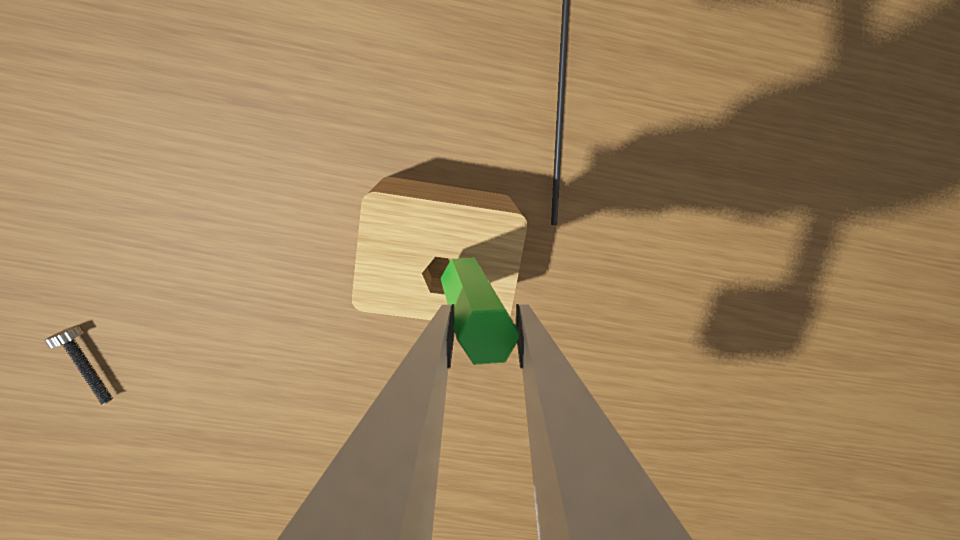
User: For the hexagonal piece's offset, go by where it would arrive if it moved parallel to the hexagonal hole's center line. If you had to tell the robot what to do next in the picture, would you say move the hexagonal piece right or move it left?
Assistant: I'd say move it left.

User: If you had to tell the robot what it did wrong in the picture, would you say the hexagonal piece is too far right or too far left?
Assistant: I'd say it's too far right.

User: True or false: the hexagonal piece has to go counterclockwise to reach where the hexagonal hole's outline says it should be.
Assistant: False.

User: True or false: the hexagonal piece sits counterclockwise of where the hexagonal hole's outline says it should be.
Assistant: True.

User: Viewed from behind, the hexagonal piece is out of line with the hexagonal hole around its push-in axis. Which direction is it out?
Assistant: Counterclockwise

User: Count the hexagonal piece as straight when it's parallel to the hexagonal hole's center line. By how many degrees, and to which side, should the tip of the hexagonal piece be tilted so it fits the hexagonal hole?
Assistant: 5° to the right

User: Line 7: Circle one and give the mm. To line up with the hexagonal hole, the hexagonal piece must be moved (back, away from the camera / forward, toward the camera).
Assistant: Back, away from the camera, 2 mm

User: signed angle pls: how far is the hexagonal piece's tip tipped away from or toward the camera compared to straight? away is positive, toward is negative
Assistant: +3°

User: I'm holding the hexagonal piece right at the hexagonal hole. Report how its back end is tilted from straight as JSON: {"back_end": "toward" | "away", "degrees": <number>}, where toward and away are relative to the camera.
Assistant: {"back_end": "toward", "degrees": 3}

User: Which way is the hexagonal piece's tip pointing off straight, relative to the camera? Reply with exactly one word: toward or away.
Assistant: away
